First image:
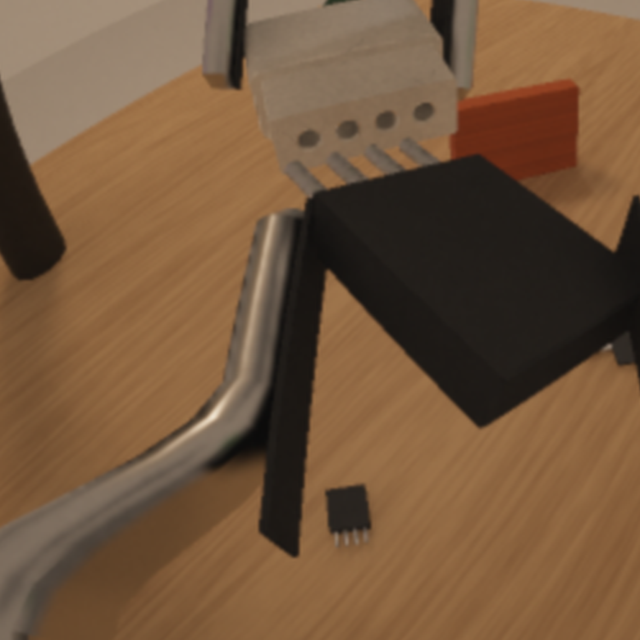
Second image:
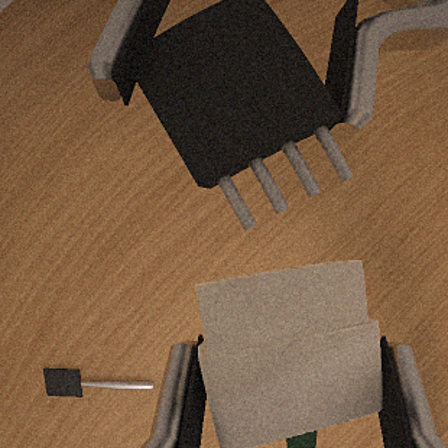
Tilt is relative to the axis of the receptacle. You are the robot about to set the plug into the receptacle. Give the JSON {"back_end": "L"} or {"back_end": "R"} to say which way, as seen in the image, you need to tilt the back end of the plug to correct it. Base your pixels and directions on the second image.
{"back_end": "R"}

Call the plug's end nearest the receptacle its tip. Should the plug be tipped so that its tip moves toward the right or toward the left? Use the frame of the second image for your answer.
Its tip should move toward the left.

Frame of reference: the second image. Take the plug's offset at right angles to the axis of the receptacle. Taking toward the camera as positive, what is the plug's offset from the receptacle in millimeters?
3 mm

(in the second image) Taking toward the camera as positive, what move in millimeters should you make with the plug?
-3 mm

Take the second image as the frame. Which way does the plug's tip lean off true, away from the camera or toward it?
Away

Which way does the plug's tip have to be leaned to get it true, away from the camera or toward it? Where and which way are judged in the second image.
Toward

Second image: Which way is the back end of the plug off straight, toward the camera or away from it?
Toward the camera, by 7°.

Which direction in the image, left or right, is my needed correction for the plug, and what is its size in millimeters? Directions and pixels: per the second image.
Left, 5 mm

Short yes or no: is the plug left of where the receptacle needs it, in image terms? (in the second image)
No

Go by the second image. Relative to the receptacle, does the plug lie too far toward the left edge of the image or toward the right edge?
It lies too far toward the right edge.
